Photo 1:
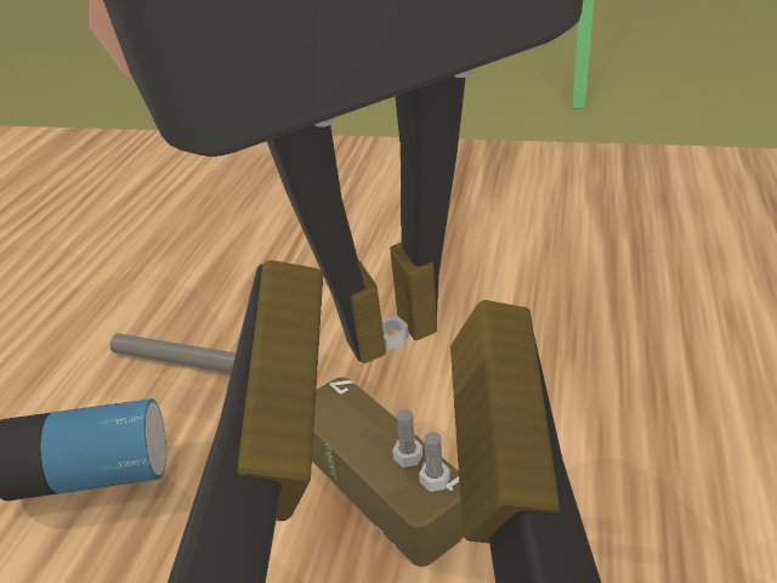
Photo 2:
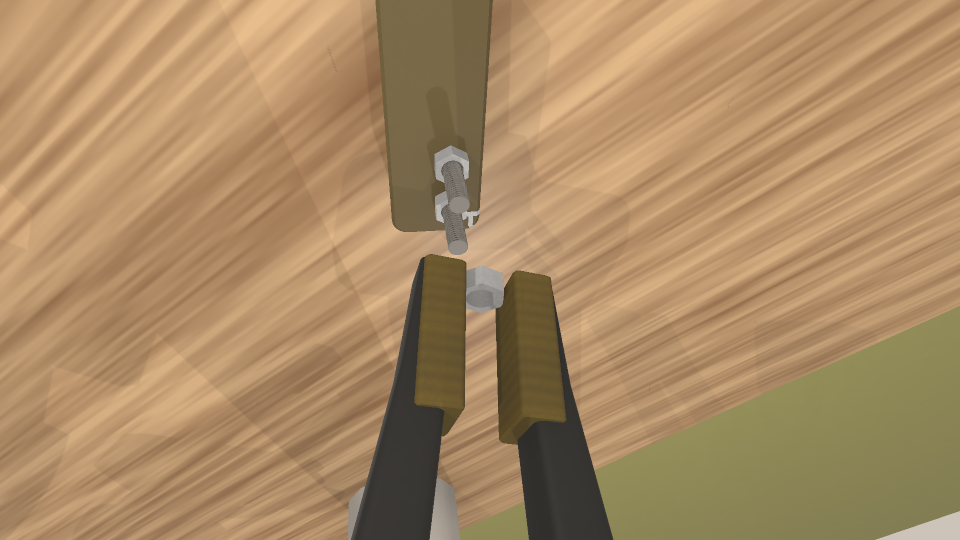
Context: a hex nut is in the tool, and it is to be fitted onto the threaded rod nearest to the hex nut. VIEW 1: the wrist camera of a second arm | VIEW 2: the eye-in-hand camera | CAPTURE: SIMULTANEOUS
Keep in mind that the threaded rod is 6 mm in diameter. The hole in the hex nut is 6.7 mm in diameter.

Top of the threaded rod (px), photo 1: (404, 414)
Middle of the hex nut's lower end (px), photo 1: (393, 337)
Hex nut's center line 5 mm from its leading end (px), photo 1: (391, 328)
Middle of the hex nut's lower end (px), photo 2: (481, 279)
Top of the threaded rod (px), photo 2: (459, 205)
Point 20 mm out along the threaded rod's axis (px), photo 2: (469, 254)
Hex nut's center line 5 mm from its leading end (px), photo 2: (481, 298)
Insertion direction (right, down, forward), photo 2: [-0.15, -0.68, 0.72]
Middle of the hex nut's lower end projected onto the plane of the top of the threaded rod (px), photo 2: (462, 193)
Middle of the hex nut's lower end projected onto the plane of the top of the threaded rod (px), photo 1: (399, 408)
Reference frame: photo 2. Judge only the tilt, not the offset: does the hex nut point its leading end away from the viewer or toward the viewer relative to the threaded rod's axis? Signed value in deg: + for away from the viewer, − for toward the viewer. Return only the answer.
-7
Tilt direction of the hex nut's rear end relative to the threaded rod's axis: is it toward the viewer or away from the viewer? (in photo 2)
Away
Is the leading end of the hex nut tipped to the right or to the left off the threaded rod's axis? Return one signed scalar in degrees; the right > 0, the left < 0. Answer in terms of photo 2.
9
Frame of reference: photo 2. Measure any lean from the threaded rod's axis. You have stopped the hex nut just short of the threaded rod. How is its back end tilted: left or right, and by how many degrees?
Left, 9°
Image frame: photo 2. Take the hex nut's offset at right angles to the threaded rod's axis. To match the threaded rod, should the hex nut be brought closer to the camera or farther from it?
Farther
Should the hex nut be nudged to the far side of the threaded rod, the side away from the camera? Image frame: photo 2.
Yes
